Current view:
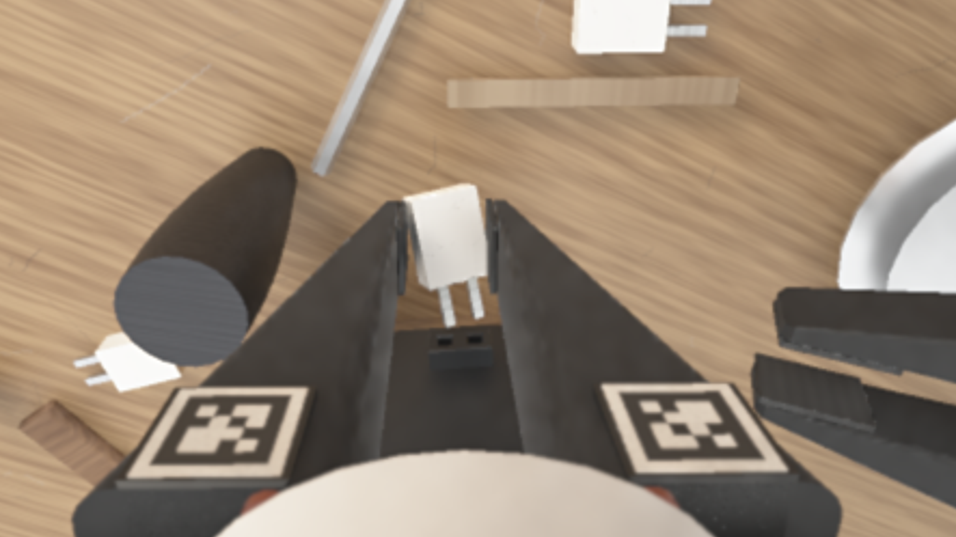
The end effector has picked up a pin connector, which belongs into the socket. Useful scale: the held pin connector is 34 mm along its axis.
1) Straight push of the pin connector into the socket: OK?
No. Swing the pin connector's back end 6 deg right and 17 deg toward the camera, pivoting on its tip. Twist it 21 deg clockwise, as seen from its back end. Move the pin connector 1.5 mm left and 0.6 mm toward the camera. Then push it straight in.
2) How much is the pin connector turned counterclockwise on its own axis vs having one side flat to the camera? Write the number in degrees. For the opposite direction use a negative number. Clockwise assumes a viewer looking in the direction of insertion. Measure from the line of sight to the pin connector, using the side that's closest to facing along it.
17
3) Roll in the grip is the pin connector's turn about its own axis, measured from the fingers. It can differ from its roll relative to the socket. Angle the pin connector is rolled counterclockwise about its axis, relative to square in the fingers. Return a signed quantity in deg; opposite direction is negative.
18
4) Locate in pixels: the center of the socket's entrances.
(459, 339)
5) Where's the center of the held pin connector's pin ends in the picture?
(463, 320)
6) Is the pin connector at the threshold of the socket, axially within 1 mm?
No
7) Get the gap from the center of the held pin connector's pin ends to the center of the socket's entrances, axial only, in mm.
5.5 mm
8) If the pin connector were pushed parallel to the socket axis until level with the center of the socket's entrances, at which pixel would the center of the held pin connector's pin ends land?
(465, 337)
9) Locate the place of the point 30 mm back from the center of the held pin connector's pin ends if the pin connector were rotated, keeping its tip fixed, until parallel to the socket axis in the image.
(455, 217)
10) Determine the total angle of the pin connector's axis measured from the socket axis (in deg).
18 deg
